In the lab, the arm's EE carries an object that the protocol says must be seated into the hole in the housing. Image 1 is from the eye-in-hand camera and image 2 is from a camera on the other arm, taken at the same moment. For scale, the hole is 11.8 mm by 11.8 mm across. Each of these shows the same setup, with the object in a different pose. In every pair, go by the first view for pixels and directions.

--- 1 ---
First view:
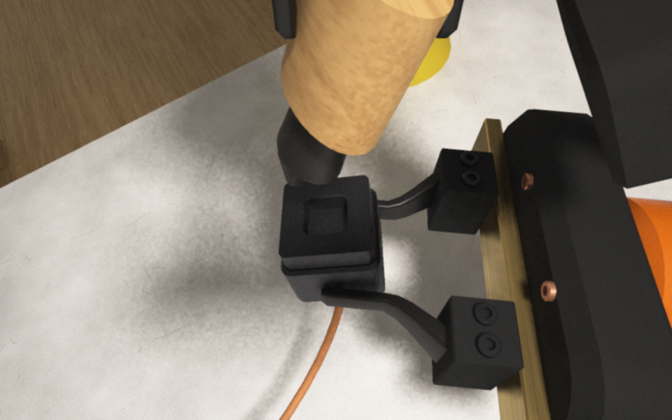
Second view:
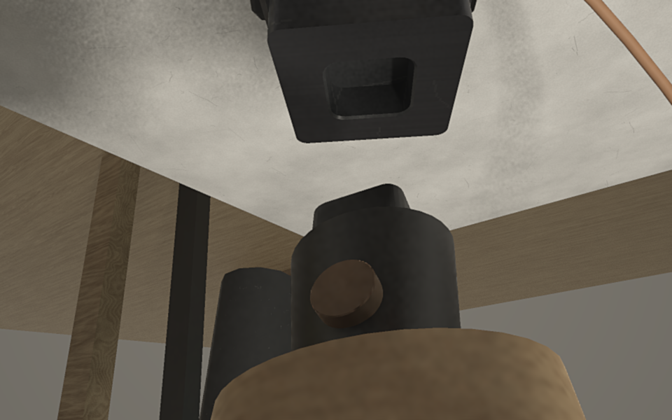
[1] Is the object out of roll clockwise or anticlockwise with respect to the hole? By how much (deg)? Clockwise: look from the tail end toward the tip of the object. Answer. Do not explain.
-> Anticlockwise, 18.6 deg
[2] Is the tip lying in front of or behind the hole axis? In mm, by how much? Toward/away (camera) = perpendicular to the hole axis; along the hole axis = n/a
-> Behind, 1.5 mm
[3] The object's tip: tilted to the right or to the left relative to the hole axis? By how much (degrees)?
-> Left, 25.1 deg

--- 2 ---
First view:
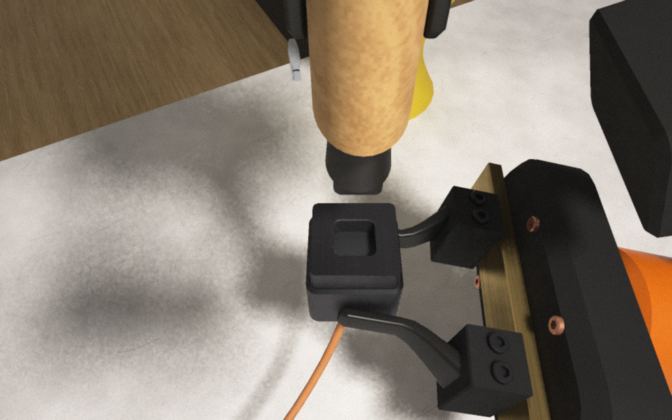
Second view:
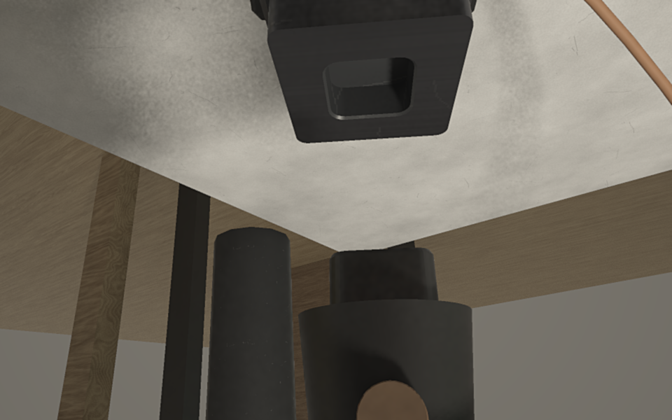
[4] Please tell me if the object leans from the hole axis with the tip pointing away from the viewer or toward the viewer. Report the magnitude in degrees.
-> 0.0 deg
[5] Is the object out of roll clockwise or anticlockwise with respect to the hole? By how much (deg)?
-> 0.0 deg
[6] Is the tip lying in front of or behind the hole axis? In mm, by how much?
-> 0.0 mm
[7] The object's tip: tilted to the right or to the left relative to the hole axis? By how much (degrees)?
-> 0.0 deg

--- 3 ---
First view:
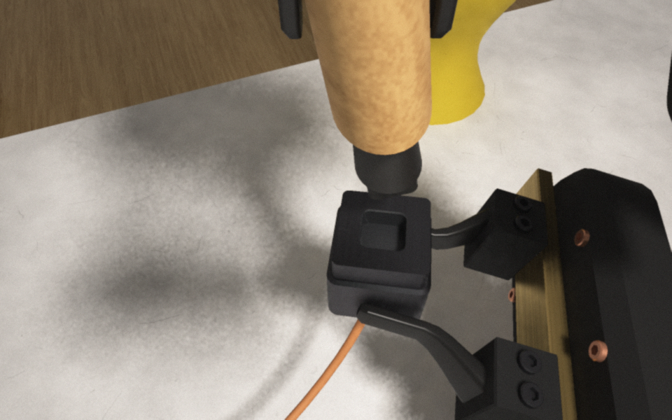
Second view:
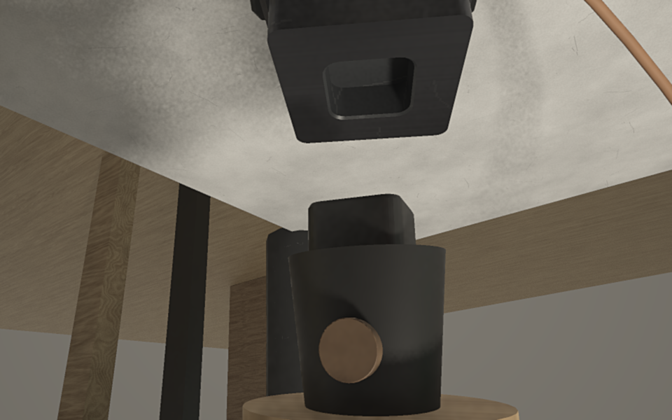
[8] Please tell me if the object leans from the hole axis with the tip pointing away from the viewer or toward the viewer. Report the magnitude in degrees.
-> 0.0 deg
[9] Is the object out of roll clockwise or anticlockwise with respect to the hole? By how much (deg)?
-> Anticlockwise, 14.6 deg
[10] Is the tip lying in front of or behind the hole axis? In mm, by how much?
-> Behind, 1.8 mm
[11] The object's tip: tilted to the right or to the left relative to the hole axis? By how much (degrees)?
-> Right, 10.4 deg

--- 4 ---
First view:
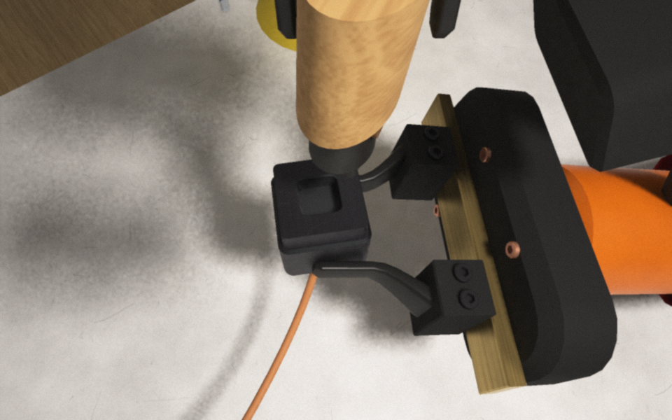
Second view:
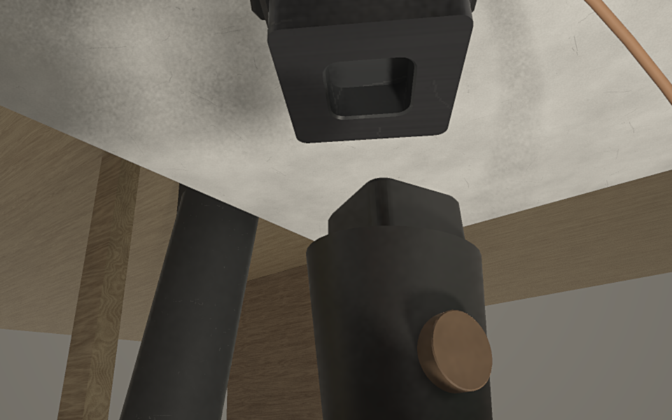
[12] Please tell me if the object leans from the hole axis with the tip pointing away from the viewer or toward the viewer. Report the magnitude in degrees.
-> Toward, 0.3 deg
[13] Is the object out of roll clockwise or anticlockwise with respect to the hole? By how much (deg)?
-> Clockwise, 33.1 deg
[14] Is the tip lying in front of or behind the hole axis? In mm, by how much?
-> In front, 0.5 mm
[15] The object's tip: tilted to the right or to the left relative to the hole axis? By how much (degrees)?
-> Left, 4.2 deg

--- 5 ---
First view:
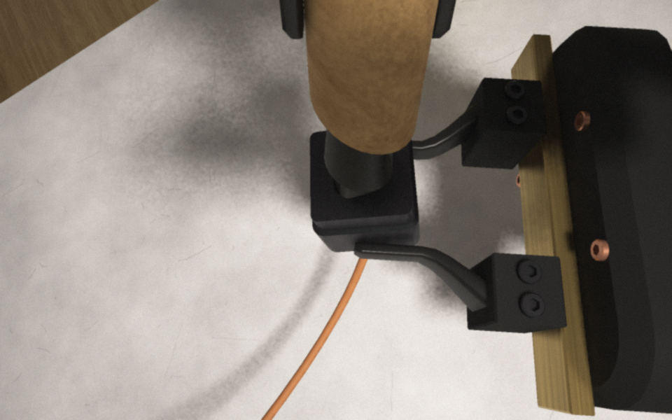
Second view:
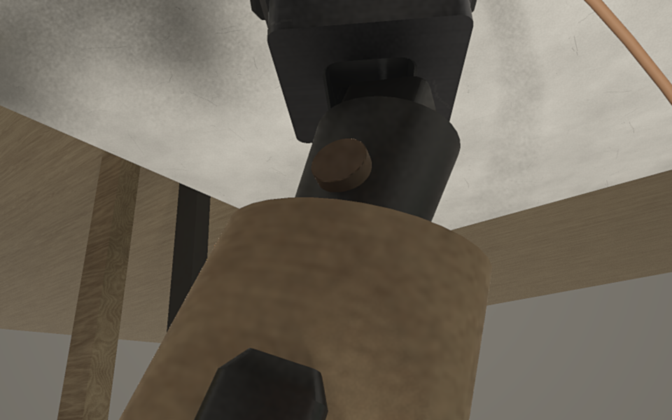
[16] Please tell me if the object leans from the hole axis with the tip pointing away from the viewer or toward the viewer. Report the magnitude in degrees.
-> Toward, 15.4 deg
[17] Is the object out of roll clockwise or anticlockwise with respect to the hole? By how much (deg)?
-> Anticlockwise, 18.3 deg
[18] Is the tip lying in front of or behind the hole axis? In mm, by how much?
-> In front, 3.2 mm
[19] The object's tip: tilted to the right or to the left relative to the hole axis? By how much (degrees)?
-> Left, 15.1 deg

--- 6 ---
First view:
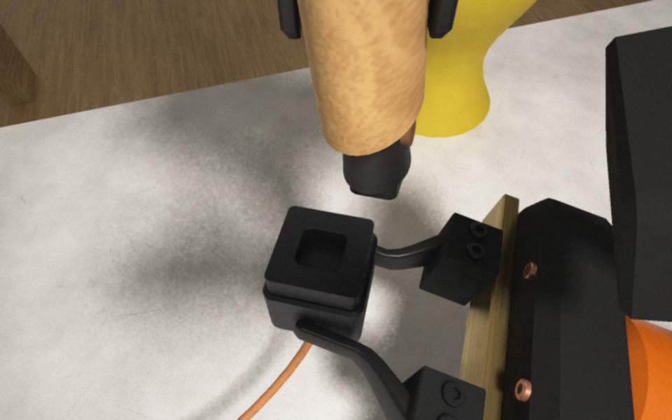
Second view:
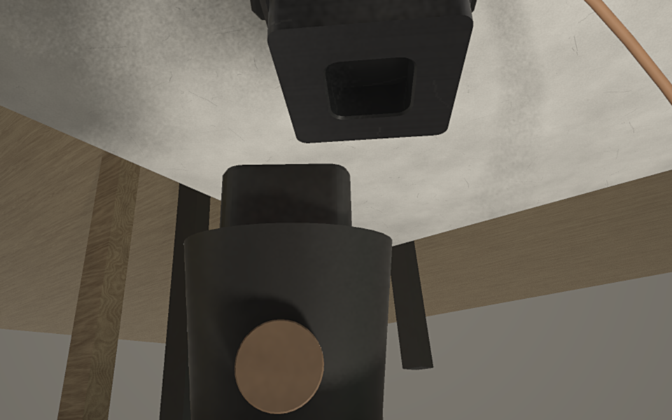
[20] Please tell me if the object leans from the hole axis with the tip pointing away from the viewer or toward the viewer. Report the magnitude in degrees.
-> Toward, 1.4 deg
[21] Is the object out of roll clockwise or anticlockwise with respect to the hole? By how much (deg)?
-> Clockwise, 5.7 deg
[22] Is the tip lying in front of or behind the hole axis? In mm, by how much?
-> Behind, 6.1 mm
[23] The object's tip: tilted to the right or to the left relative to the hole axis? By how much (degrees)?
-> Right, 6.4 deg
